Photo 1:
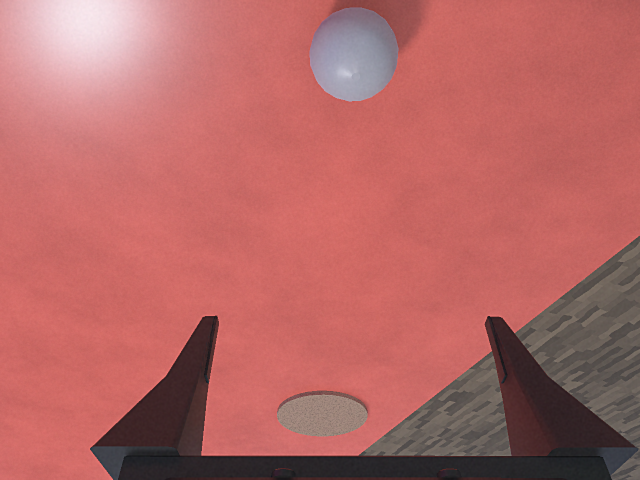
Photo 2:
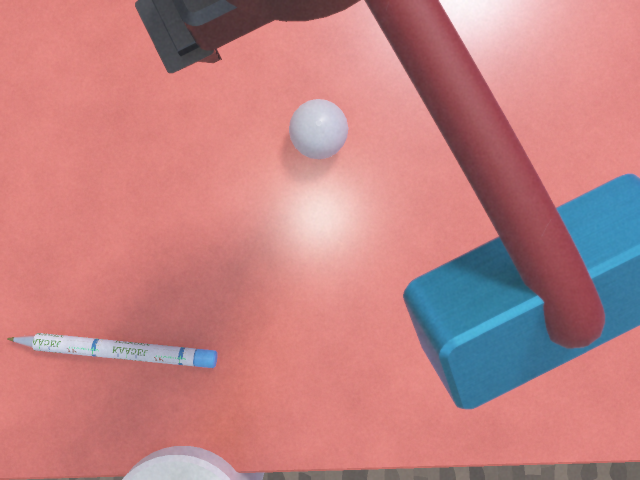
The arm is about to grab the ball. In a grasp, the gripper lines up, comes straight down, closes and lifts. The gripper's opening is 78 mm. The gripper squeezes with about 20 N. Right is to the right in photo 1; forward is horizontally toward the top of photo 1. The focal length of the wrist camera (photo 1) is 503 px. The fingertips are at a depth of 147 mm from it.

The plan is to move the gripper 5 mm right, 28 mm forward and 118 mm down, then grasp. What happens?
It's held firmly, and lifts cleanly.
